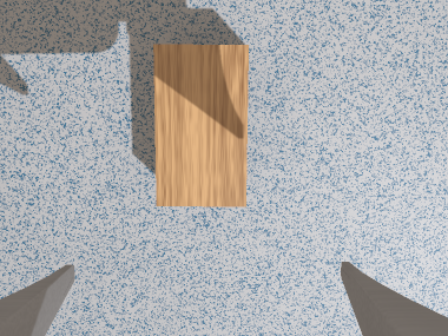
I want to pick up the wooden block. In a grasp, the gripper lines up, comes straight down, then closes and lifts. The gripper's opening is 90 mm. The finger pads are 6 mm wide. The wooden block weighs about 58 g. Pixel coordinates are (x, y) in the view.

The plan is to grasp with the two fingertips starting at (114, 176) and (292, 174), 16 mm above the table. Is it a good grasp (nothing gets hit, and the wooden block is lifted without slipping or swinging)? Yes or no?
Yes
